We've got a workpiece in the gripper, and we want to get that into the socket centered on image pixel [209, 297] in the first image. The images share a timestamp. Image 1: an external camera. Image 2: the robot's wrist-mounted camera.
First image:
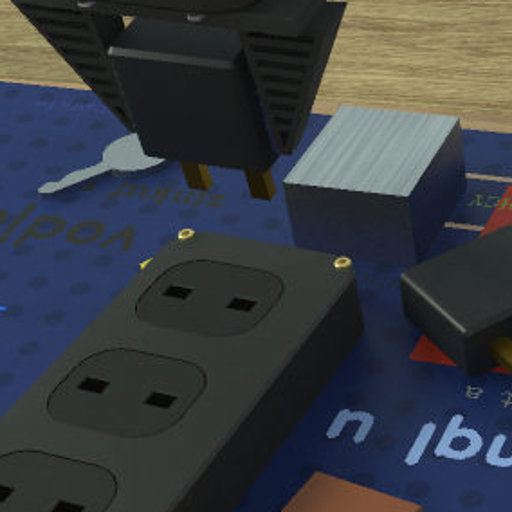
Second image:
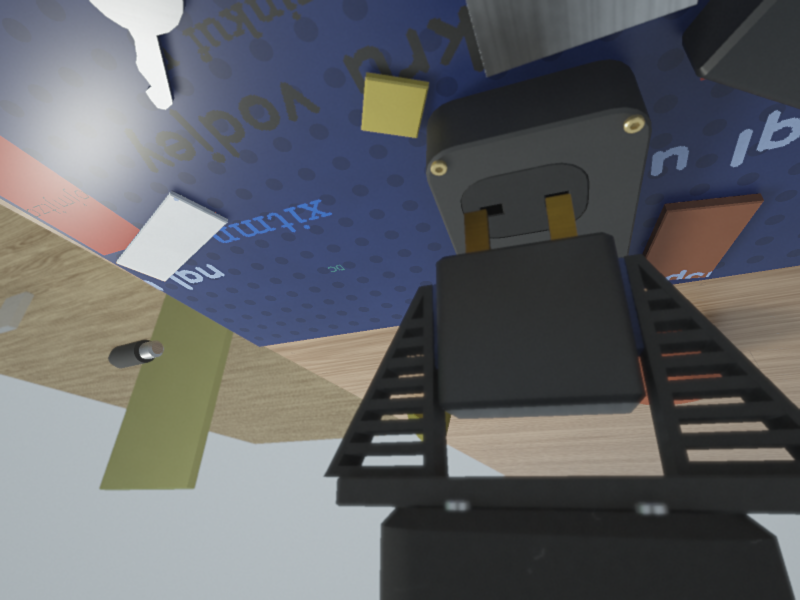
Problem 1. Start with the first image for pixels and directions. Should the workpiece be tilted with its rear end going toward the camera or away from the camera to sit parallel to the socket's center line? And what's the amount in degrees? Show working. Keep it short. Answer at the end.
If it were straight, the workpiece would be seen about 58° from end-on
It's seen about 54° from end-on
Its rear end leans 58 - 54 = 4° toward the camera, so its tip points away from the camera
Answer: 4° away
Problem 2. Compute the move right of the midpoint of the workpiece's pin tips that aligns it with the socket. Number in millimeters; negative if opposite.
-13.6
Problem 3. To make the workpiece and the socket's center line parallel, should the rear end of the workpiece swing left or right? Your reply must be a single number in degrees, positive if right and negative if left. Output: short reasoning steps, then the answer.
Tip at (232, 191)
50 mm back along its center line: (188, 53)
If it were straight, that would be at (200, 43)
The difference has a component of 14.1 px left
At about 3.6 px/mm, that's 14.1 / 3.6 = 3.9 mm
Its rear end leans asin(3.9 / 50) = 4° that way, so its tip points right
Answer: 4
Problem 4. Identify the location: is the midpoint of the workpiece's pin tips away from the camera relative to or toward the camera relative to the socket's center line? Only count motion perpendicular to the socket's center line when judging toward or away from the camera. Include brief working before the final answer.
The first image: tip at (232, 191), socket at (209, 297)
The second image: tip at (515, 206), socket at (523, 205)
Let g be the gap along the axis, d the offset away from the first image's camera, and s the offset to the right in the first image
s ≈ 13.6 mm
In the first image it looks 29.3 mm out along the axis: 0.82 g + 0.57 d - 0.01 s = 29.3
In the second image it looks 0.0 mm out along the axis: 0.76 g - 0.51 d - 0.4 s = 0.0
Solving: g = 21.3 mm, d = 21.0 mm
Answer: Away
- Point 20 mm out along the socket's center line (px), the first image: (196, 242)
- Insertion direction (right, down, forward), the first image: [0.08, 0.79, 0.60]
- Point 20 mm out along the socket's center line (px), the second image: (530, 252)
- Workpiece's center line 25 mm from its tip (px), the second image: (524, 289)
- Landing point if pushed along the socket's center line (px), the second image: (509, 152)
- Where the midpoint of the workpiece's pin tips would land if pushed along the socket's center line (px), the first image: (245, 249)
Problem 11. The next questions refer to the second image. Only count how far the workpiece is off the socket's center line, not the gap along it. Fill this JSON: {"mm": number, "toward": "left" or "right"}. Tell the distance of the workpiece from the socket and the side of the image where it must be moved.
{"mm": 2.4, "toward": "right"}
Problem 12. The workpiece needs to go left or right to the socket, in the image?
Right
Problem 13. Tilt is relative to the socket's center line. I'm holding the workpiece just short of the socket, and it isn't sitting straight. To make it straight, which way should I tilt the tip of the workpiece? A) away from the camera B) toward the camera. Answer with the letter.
A
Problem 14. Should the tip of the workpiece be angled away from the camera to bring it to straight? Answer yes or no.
yes
